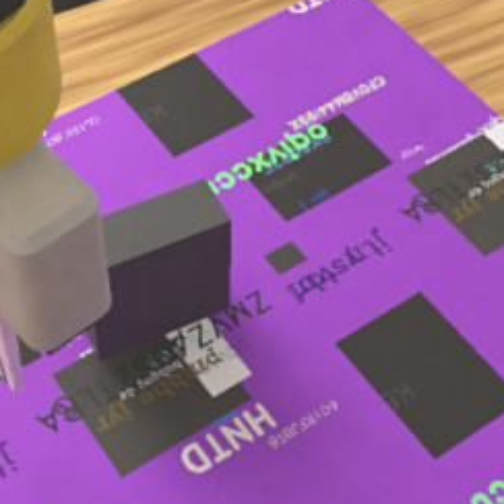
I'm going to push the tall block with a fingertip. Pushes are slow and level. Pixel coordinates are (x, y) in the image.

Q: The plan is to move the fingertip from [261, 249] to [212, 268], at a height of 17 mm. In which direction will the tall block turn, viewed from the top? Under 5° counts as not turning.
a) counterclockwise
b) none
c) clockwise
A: b
